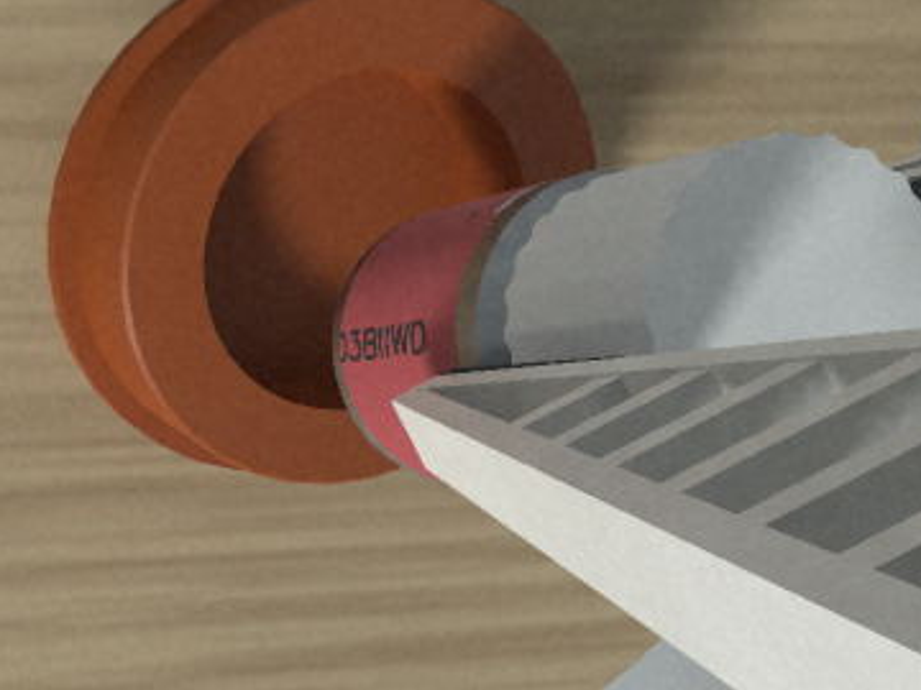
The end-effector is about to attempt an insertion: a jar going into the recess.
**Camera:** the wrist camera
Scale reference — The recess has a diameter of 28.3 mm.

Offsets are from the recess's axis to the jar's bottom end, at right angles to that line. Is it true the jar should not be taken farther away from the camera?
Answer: Yes

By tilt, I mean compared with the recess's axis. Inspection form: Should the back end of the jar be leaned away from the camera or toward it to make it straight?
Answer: The back end should be leaned 8° away from the camera.

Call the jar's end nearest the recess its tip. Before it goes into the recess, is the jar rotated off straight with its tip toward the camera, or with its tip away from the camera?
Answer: It's rotated with its tip away from the camera.

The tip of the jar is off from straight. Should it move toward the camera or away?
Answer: toward

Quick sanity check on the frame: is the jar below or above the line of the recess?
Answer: Below

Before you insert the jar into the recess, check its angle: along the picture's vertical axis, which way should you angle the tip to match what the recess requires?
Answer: Up

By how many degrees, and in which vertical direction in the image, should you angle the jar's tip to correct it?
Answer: 18° up
